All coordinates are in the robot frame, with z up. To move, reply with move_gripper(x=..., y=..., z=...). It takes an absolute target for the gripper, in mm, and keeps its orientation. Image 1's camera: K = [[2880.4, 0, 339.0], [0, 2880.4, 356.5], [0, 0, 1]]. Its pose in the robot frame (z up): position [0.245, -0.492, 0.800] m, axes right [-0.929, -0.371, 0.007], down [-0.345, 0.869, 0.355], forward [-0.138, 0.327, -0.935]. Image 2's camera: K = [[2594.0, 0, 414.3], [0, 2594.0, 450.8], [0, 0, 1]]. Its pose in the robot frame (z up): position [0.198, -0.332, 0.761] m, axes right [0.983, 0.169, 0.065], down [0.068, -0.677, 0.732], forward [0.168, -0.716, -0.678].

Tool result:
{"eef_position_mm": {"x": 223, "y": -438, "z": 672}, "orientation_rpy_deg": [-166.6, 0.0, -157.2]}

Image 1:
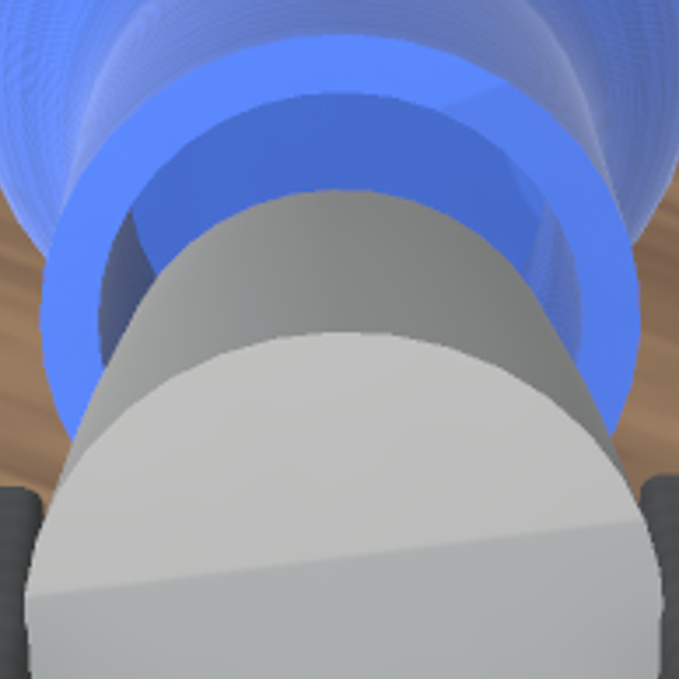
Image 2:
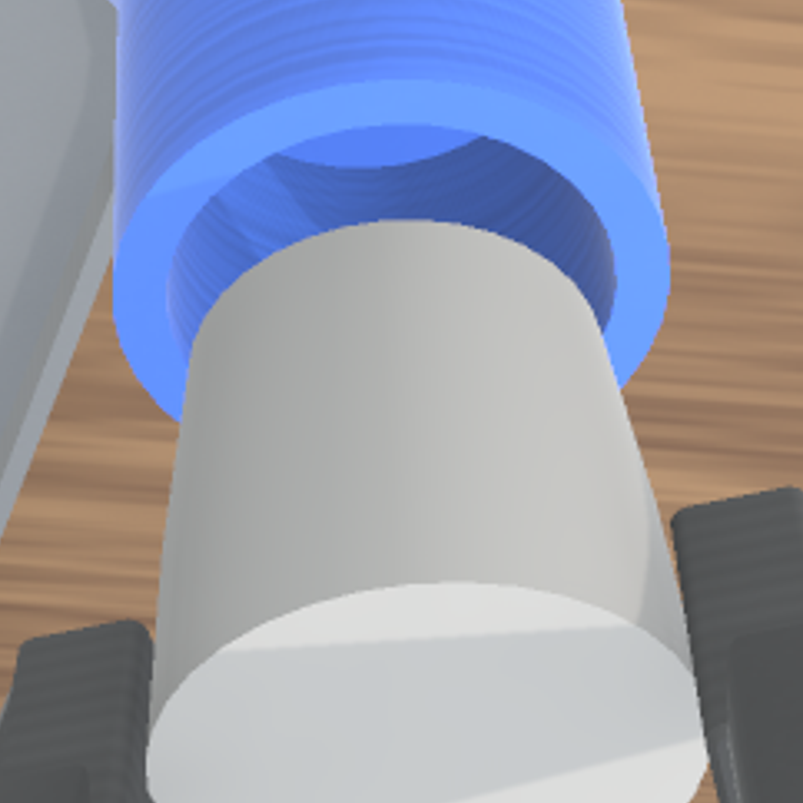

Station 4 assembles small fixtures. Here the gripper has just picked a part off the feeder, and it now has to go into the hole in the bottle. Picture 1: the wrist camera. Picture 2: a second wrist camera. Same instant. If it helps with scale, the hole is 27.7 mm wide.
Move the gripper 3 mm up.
move_gripper(x=223, y=-438, z=675)
